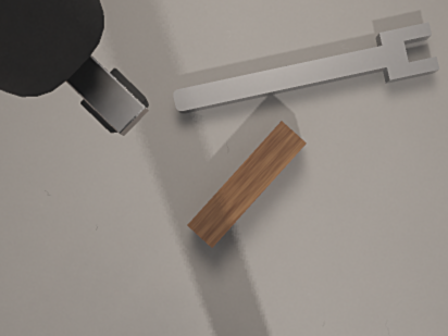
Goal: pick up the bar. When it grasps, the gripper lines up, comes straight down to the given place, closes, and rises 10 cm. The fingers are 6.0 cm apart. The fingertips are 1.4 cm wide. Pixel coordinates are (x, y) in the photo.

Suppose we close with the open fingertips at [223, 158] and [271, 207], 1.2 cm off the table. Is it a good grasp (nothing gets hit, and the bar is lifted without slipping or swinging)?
Yes
